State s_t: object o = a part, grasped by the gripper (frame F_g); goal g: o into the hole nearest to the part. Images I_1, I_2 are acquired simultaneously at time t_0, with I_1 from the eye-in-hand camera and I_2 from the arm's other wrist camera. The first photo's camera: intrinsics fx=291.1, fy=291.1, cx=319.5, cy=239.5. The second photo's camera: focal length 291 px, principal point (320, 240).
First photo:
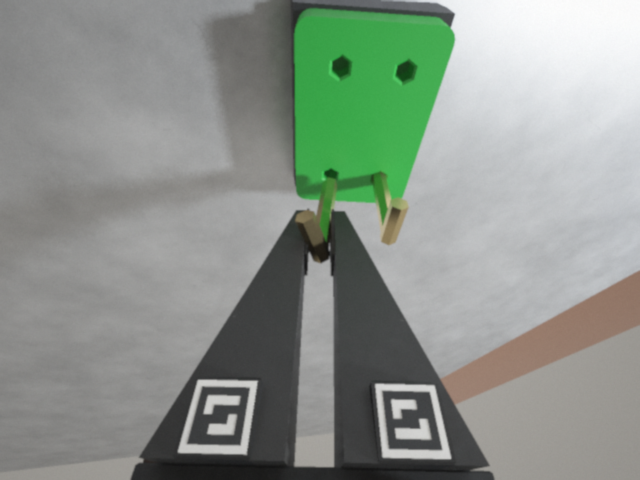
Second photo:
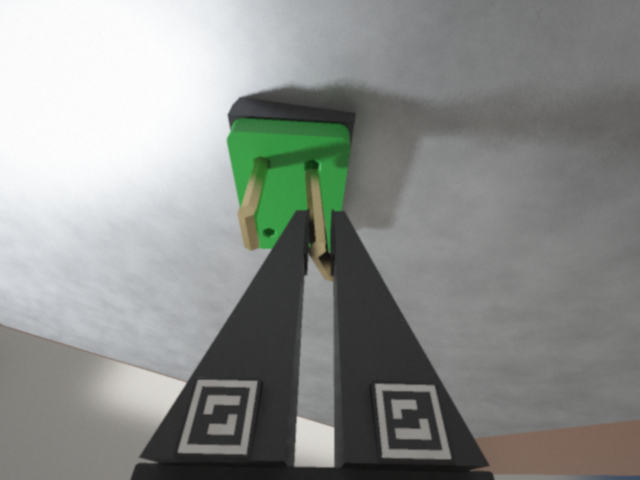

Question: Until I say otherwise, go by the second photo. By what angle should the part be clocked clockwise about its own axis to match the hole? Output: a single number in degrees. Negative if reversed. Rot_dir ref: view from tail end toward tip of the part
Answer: 21
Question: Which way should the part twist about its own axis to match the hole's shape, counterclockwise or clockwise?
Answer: clockwise
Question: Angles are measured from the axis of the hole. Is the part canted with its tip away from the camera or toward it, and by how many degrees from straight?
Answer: Tip toward the camera, 5°
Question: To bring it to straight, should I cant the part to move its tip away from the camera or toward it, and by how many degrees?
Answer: Tip away from the camera, 5°
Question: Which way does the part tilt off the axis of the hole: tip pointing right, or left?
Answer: left
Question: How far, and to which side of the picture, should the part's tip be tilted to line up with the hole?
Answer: 6° to the right
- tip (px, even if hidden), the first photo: (330, 183)
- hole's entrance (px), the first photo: (330, 176)
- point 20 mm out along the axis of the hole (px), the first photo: (330, 197)
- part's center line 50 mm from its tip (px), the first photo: (320, 241)
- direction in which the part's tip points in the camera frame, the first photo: [0.11, -0.68, 0.73]
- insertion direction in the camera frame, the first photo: [0.02, -0.74, 0.67]
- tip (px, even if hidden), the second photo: (312, 173)
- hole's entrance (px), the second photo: (312, 166)
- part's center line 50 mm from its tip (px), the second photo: (318, 243)
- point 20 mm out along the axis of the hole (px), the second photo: (311, 188)
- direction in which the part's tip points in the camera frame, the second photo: [-0.08, -0.79, 0.60]
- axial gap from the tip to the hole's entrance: 7 mm
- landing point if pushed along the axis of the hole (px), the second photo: (312, 166)
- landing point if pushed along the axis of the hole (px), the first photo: (330, 176)
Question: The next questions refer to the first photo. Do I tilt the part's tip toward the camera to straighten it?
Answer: Yes.
